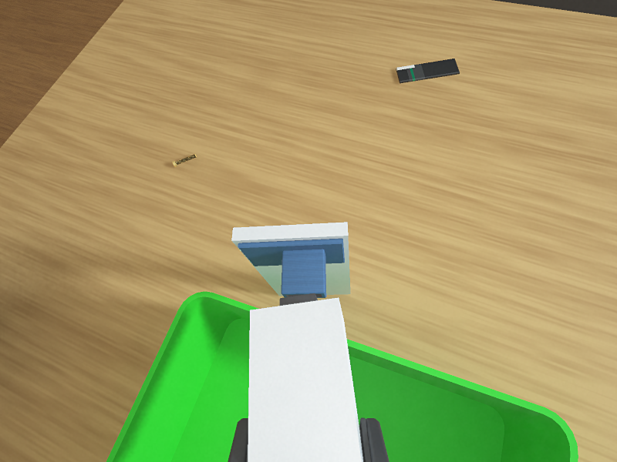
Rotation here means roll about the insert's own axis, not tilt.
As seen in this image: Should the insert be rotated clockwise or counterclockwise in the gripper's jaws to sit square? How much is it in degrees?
9° clockwise

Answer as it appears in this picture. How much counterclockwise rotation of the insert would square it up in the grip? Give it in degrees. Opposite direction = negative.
-9
